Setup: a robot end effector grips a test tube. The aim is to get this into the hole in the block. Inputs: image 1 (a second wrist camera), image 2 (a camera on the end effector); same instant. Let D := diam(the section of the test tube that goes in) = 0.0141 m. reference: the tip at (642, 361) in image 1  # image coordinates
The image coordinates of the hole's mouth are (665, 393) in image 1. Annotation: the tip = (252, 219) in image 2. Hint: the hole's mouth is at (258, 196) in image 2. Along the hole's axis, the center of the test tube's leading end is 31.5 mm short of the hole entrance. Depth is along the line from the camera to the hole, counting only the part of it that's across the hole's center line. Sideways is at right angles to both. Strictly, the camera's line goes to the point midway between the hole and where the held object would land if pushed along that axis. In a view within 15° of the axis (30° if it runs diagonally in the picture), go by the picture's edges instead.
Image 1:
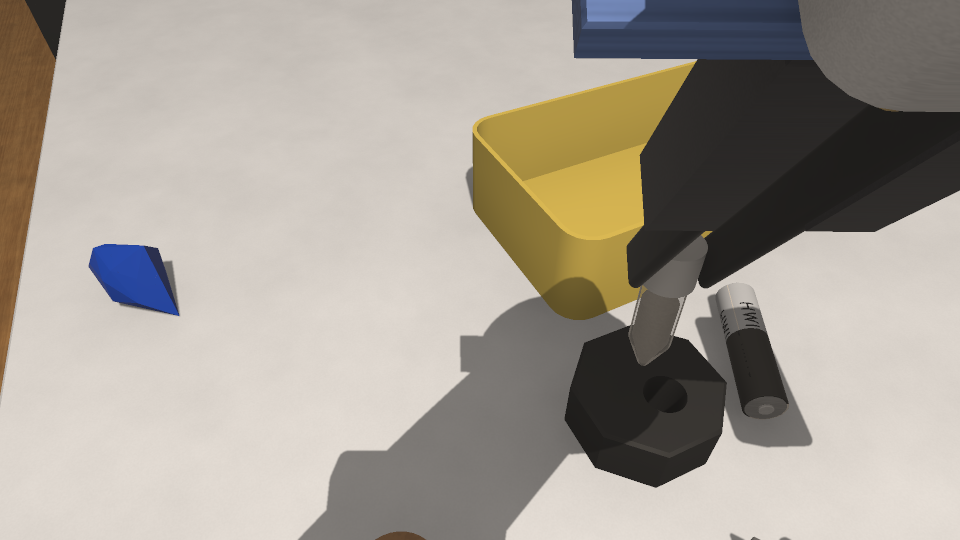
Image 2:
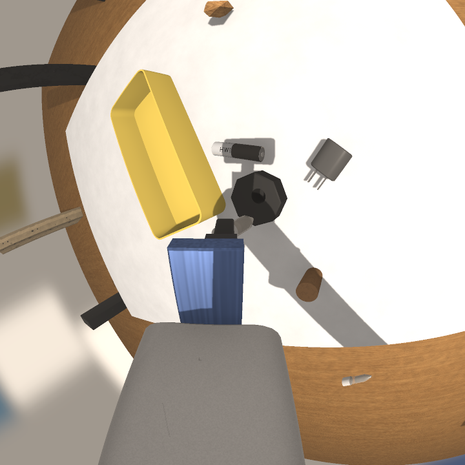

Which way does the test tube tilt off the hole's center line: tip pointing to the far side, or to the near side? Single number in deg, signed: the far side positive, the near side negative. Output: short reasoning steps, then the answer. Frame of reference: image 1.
If it were straight, the test tube would be seen about 39° from end-on
It's seen about 42° from end-on
Its tail end leans 42 - 39 = 3° to the far side, so its tip points to the near side
So: -3

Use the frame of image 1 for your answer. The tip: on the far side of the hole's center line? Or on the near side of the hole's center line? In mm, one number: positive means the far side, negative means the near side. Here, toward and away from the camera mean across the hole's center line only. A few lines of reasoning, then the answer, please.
Image 1: tip at (642, 361), hole at (665, 393)
Image 2: tip at (252, 219), hole at (258, 196)
Let g be the gap along the axis, d the offset away from image 1's camera, and s the offset to the right in image 1
s ≈ -11.2 mm
In image 1 it looks 7.4 mm out along the axis: 0.61 g + 0.79 d + 0.03 s = 7.4
In image 2 it looks 18.2 mm across the axis (down is positive): -0.82 d - 0.57 s = 18.2
Solving: g = 31.3 mm, d = -14.4 mm
So: -14.4

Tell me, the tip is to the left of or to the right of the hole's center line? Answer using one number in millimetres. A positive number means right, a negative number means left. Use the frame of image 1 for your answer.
-11.2
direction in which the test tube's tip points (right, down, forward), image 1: [-0.01, 0.74, 0.67]
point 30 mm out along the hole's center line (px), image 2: (245, 201)
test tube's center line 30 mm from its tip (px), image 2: (235, 228)
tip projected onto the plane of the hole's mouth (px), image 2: (264, 211)
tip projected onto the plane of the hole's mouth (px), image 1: (627, 411)
